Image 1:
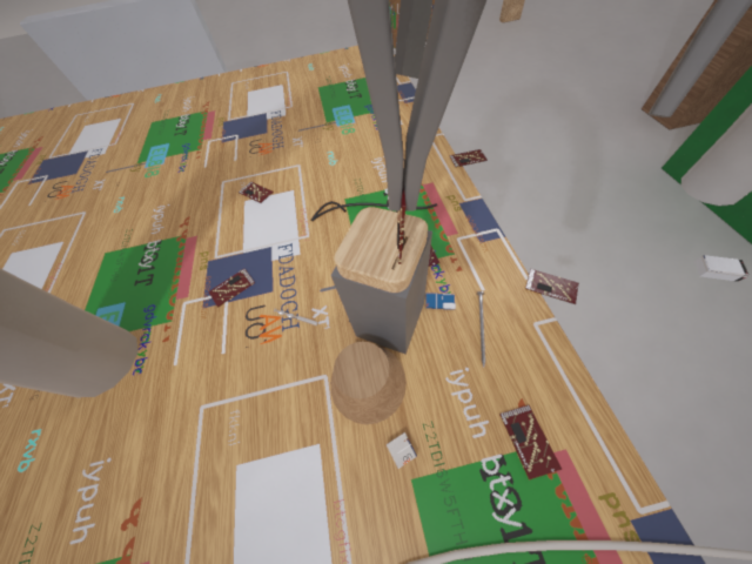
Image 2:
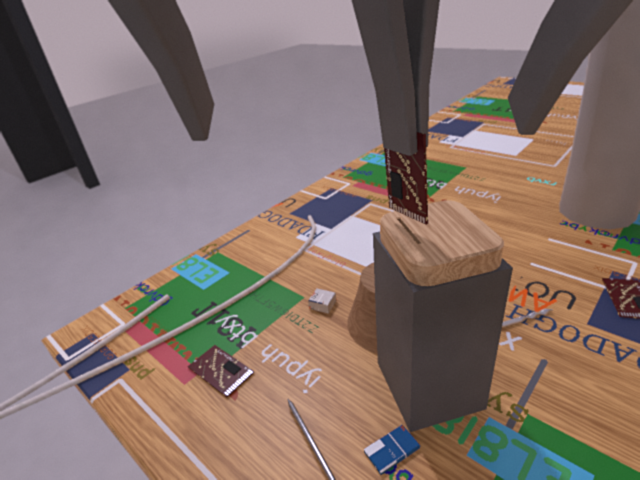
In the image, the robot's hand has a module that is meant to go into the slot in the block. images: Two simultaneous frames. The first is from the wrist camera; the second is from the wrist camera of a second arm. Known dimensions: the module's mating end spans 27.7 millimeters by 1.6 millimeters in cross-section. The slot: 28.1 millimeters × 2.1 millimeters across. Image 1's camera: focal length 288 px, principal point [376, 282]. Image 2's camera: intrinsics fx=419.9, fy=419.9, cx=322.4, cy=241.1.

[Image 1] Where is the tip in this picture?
[398, 246]

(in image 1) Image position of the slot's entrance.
[400, 251]

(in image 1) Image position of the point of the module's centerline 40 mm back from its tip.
[401, 198]

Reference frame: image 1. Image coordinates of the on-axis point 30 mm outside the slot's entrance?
[399, 219]

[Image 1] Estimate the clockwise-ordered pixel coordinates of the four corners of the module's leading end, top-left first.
[396, 228], [399, 228], [400, 264], [398, 264]

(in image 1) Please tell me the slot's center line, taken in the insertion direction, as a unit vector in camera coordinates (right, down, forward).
[0.09, 0.52, 0.85]

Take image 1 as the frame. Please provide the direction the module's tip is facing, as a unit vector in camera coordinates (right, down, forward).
[0.03, 0.50, 0.87]

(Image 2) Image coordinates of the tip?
[407, 215]

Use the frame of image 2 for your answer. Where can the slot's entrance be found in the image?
[408, 229]

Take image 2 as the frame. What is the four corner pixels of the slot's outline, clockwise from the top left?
[397, 218], [400, 217], [421, 242], [418, 243]

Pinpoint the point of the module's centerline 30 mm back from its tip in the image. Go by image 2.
[404, 165]

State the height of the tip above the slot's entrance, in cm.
0.8 cm

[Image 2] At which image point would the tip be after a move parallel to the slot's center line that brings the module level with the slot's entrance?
[407, 228]

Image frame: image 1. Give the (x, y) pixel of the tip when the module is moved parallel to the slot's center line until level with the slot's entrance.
[399, 253]

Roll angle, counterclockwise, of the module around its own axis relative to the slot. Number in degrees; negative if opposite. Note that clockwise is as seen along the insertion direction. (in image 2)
22

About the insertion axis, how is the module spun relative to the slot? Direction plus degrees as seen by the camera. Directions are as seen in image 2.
CCW 22°

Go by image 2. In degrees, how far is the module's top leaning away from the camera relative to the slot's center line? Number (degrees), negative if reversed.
-1

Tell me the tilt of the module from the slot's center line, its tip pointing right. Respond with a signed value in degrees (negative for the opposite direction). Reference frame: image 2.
3

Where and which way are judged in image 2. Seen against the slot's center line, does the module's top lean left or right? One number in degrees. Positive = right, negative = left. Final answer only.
-3

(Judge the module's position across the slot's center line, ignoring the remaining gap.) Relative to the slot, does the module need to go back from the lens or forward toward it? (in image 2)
Forward toward the lens, 2 mm.

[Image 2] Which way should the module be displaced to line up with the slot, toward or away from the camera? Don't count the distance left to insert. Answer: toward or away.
toward
